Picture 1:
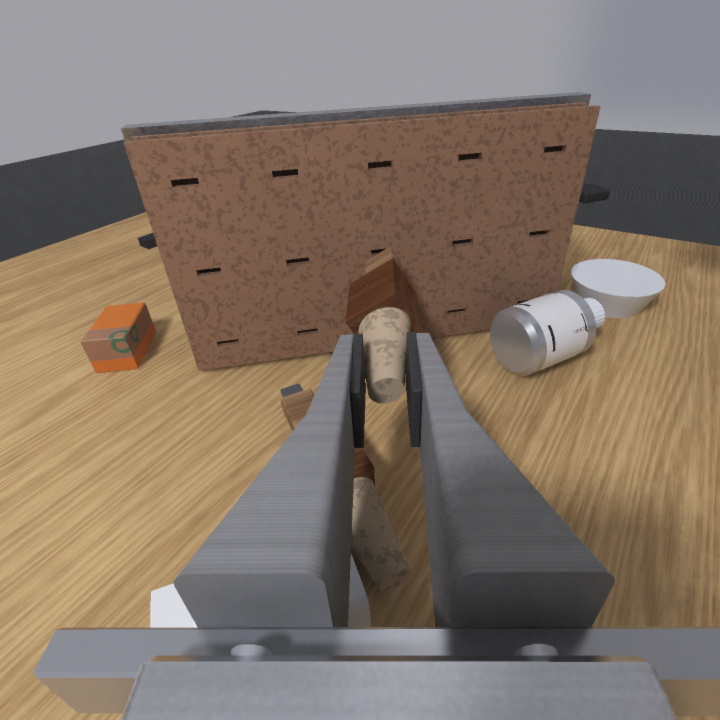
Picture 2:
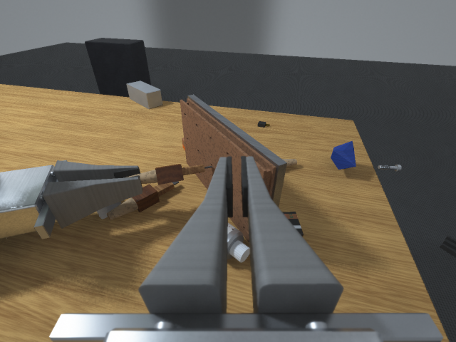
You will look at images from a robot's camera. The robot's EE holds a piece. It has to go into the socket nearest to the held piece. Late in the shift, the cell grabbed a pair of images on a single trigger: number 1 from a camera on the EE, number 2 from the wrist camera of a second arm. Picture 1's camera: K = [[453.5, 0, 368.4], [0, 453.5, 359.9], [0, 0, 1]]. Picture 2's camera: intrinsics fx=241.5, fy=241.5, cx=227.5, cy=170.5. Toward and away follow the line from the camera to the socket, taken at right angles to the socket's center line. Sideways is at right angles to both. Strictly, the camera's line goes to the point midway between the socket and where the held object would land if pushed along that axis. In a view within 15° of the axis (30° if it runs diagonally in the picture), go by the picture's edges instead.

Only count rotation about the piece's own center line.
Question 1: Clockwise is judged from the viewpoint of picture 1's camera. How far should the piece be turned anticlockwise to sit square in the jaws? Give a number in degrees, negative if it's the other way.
-31
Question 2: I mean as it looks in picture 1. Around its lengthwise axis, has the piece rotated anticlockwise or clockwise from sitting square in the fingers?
anticlockwise
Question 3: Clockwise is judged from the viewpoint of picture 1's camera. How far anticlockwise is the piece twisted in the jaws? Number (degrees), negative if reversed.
+31
